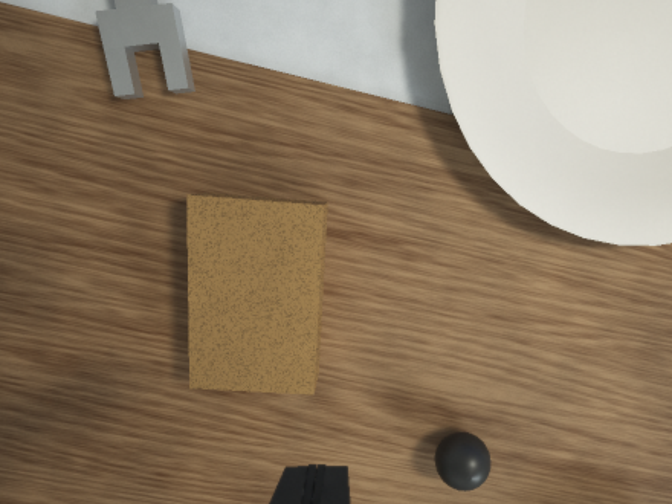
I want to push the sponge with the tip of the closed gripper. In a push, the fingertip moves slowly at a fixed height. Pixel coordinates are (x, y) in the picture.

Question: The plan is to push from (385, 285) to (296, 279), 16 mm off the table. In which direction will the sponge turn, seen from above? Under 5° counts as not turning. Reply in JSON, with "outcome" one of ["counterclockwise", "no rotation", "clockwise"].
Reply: {"outcome": "counterclockwise"}
